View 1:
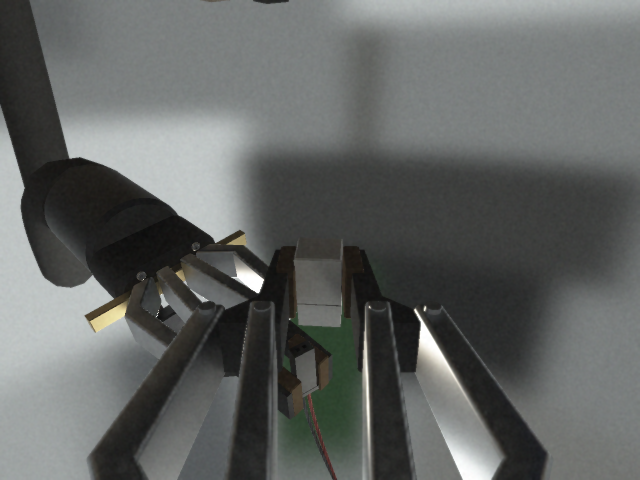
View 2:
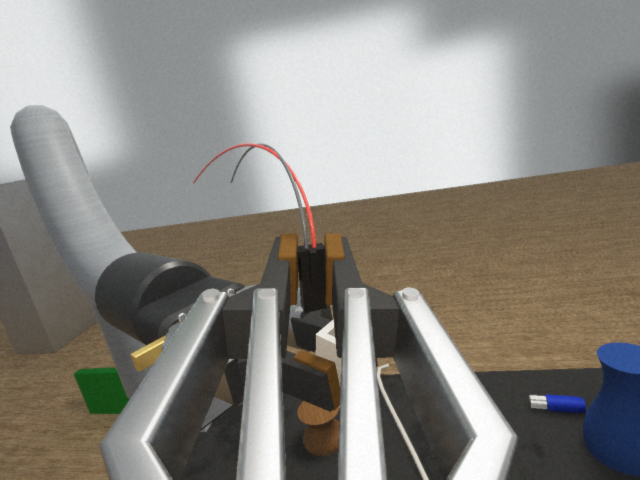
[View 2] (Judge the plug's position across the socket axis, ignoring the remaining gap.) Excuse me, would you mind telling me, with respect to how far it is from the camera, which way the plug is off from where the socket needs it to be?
Too near the camera
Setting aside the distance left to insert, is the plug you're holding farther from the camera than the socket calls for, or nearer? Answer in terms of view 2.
Nearer
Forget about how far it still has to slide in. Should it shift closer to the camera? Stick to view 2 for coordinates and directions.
No
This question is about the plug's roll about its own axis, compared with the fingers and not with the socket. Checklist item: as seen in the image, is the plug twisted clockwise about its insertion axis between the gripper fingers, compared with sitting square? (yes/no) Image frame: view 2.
No
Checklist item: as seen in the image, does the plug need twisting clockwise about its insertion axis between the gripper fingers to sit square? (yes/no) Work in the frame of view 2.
Yes
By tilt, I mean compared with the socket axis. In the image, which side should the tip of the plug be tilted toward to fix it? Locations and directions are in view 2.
Left
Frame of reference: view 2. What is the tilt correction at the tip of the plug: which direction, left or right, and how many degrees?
Left, 3°
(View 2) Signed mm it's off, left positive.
11 mm
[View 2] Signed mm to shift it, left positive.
-11 mm
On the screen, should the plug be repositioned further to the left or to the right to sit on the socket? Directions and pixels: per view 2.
It should be repositioned further to the right.
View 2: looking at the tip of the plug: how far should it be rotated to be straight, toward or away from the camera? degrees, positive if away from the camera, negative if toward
+3°
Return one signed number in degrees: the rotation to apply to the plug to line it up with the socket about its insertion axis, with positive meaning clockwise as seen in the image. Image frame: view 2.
-38
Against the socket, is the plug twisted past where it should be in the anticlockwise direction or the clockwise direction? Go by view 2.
clockwise
